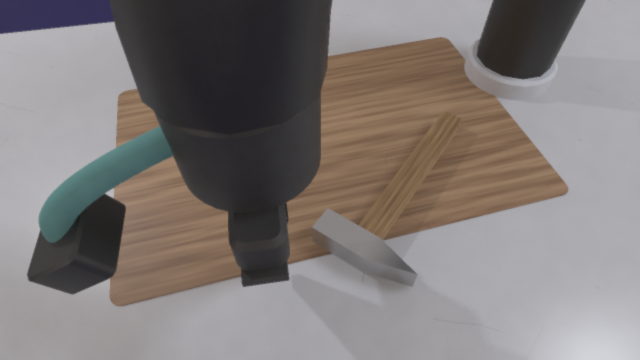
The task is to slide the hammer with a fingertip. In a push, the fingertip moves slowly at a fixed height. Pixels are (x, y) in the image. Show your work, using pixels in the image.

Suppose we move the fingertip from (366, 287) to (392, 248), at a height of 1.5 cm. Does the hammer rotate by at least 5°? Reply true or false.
Center of mass: (363, 236)
Looking along the push, its line passes 2.4 cm right of the center of mass.
Pushing on the right turns it counterclockwise.
Answer: true
